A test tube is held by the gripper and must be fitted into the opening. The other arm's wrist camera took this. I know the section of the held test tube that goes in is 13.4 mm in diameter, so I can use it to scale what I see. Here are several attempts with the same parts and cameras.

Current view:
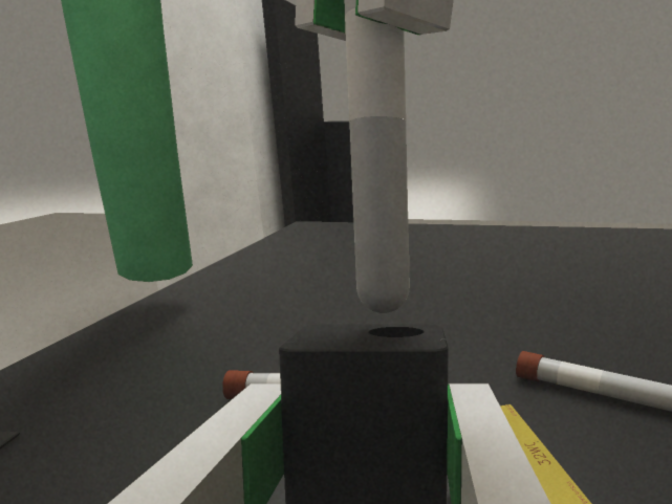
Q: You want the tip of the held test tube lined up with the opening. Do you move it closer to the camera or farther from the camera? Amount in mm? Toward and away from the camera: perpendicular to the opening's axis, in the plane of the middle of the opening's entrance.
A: 2.7 mm closer
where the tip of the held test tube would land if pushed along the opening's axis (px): [384, 329]
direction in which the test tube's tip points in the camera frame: [0.02, 0.99, 0.17]

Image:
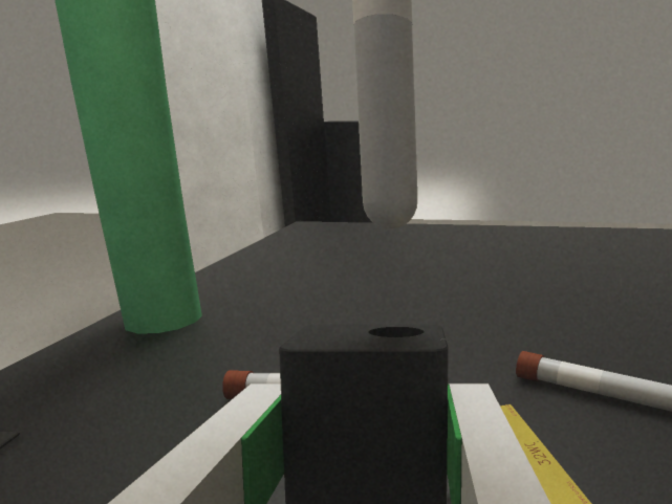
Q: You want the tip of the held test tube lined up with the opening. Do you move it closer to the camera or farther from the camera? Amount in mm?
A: 1.3 mm closer
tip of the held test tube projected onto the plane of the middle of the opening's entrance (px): [392, 330]
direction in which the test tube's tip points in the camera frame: [0.03, 0.99, 0.16]

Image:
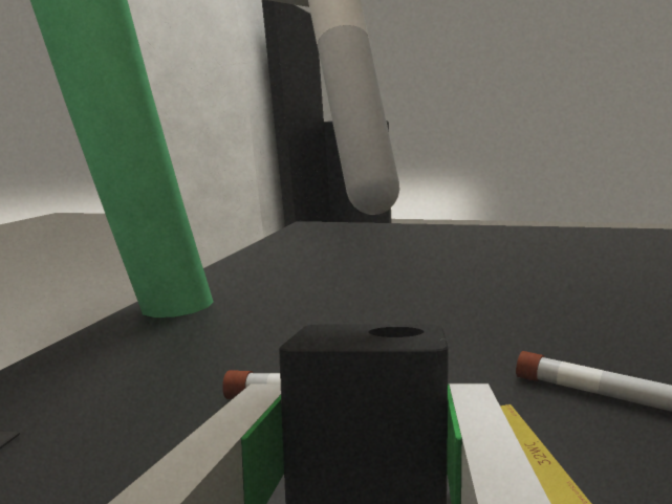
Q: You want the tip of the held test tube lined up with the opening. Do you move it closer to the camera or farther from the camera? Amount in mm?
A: 4.2 mm closer
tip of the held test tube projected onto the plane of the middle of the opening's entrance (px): [379, 328]
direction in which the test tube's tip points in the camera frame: [0.20, 0.97, -0.11]

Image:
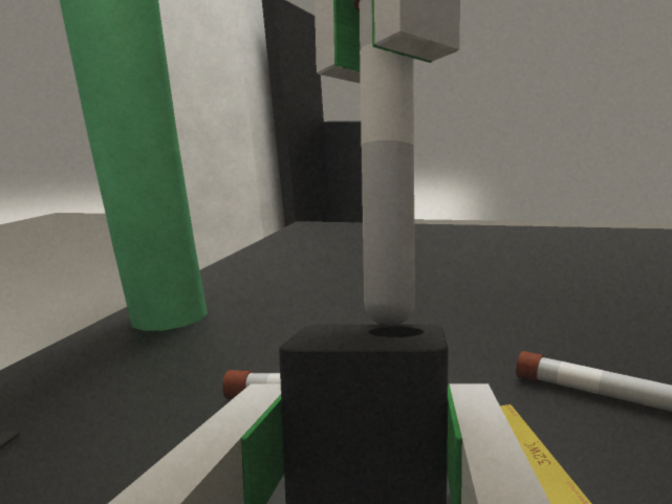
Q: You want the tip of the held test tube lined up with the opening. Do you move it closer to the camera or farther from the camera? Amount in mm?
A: 6.9 mm closer
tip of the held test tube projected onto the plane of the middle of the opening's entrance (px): [389, 326]
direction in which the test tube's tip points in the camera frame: [0.01, 1.00, 0.08]

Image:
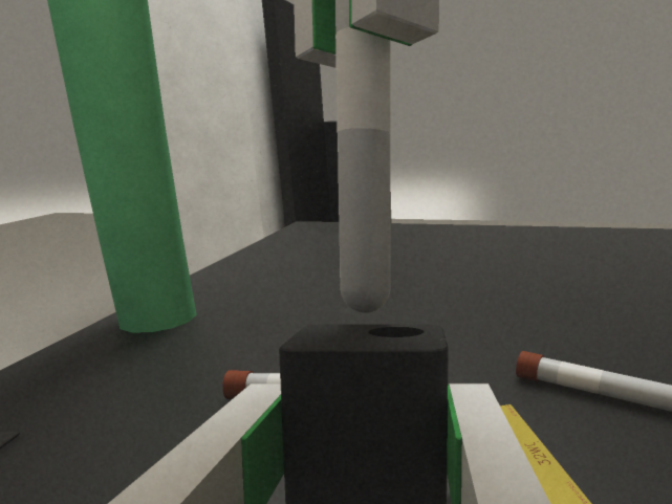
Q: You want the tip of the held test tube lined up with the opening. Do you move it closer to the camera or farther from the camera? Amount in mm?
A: 10.5 mm closer
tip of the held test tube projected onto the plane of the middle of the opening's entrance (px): [365, 324]
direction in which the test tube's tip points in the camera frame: [-0.01, 0.99, 0.15]

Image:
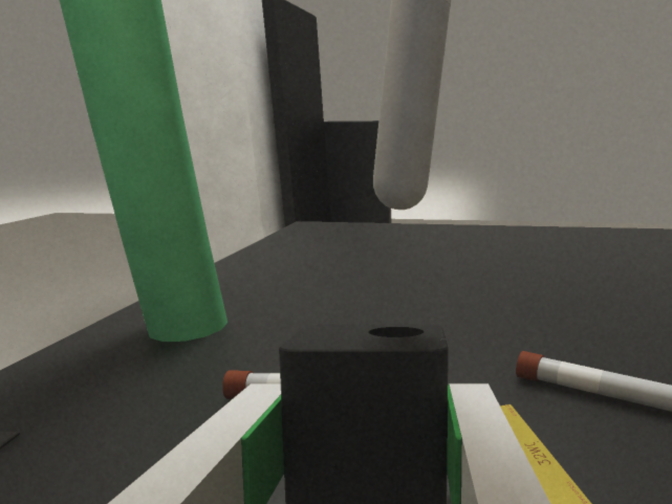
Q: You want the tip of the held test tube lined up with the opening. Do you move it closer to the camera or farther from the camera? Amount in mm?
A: 2.2 mm closer
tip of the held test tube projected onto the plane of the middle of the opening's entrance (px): [398, 330]
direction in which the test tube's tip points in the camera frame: [-0.12, 0.97, 0.22]

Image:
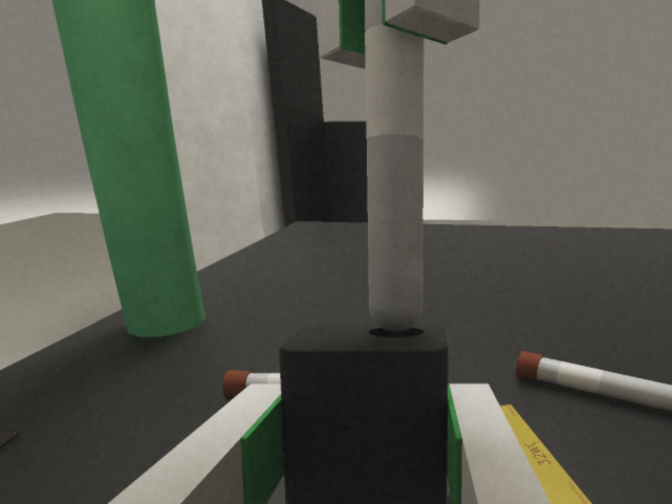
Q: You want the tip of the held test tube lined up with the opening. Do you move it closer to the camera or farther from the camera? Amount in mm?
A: 0.0 mm
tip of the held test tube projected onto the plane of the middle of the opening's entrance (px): [396, 331]
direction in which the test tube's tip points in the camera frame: [0.00, 0.99, 0.15]

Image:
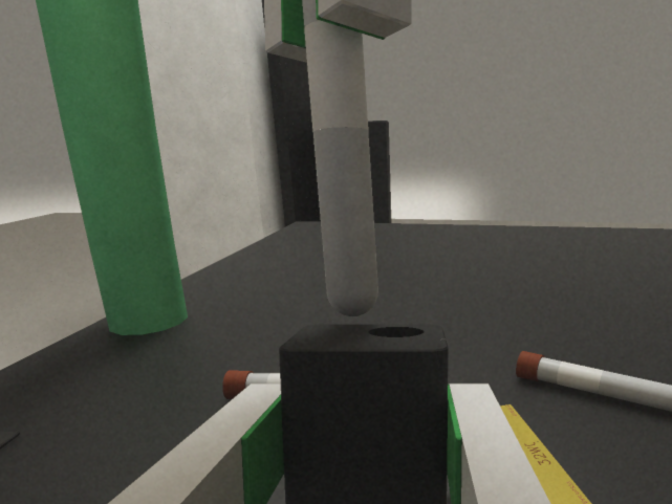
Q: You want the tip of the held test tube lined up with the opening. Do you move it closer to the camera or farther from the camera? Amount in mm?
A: 7.6 mm closer
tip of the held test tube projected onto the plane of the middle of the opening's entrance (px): [354, 326]
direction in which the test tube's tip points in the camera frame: [0.05, 0.98, 0.19]
